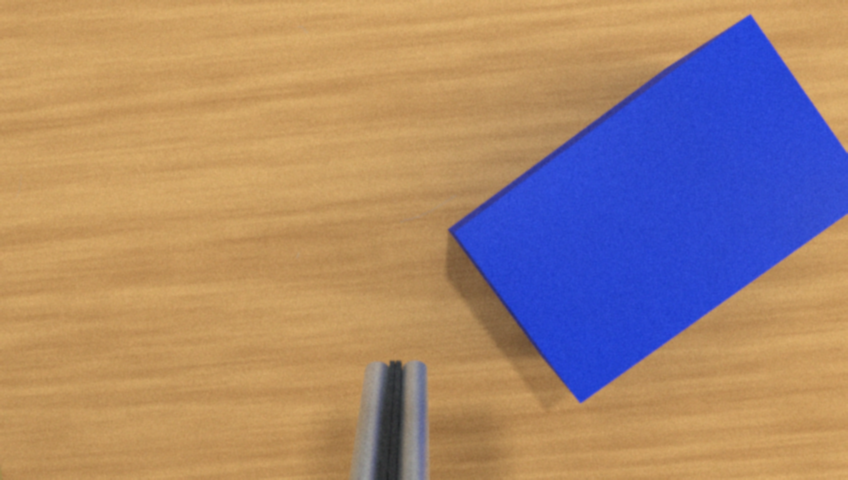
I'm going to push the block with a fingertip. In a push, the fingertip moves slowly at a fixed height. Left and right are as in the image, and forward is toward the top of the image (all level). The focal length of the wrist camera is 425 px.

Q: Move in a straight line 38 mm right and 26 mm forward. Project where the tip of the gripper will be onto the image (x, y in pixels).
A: (533, 289)

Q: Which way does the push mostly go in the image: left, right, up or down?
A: right

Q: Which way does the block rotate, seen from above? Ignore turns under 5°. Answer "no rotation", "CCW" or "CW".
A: no rotation
